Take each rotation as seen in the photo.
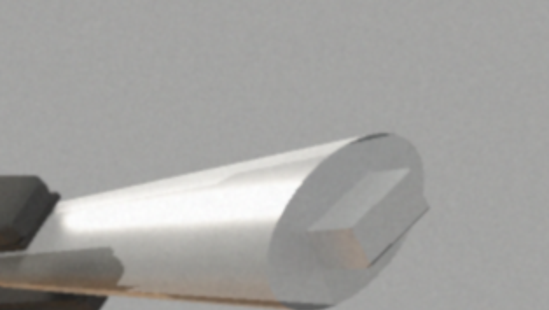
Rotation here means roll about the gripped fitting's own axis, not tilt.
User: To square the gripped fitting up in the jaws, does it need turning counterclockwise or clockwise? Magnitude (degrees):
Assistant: 15° counterclockwise

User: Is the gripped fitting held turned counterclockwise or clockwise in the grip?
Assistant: clockwise
